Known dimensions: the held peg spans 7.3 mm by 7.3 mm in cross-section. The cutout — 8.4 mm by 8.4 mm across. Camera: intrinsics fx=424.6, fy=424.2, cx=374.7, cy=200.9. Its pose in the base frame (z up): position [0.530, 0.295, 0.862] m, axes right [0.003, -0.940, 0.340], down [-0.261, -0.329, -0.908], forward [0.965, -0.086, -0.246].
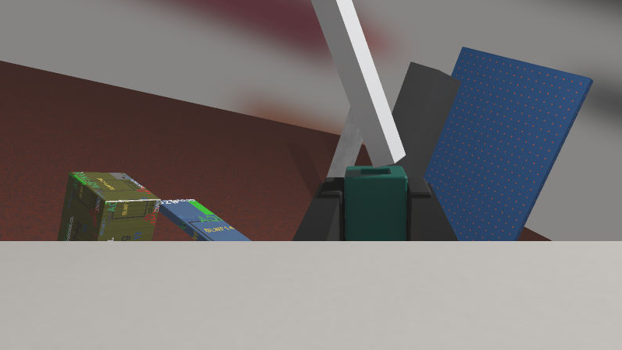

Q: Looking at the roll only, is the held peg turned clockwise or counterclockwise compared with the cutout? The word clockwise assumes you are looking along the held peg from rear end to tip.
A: Clockwise
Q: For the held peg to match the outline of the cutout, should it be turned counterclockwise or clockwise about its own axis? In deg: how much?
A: Counterclockwise, 33°
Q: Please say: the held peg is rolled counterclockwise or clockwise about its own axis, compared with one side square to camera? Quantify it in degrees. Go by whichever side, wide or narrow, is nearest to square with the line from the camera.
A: Clockwise, 33°
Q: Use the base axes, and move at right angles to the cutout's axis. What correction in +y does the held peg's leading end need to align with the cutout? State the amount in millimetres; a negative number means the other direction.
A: 4.1
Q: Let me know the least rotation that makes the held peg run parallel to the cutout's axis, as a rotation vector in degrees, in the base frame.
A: [20, 1, 0]
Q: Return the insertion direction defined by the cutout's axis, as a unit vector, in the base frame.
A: [0.00, -0.34, -0.94]
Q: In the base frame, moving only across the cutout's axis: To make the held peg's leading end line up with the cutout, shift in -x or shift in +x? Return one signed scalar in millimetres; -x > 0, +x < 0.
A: 0.6
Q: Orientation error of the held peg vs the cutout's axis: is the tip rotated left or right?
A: Right
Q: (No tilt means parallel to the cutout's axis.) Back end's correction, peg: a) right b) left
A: a
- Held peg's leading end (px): (390, 162)
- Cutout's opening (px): (375, 171)
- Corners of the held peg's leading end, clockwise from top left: (373, 168), (385, 160), (406, 155), (394, 163)
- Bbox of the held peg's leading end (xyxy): [373, 155, 406, 168]
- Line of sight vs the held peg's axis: 79°
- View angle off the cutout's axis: 79°
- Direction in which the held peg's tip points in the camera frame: [0.34, 0.90, 0.26]
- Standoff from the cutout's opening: 2.6 mm
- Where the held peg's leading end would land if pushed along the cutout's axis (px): (390, 170)
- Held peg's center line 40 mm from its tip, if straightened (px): (391, 14)
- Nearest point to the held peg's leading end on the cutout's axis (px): (375, 162)
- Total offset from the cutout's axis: 4.4 mm
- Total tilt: 20°
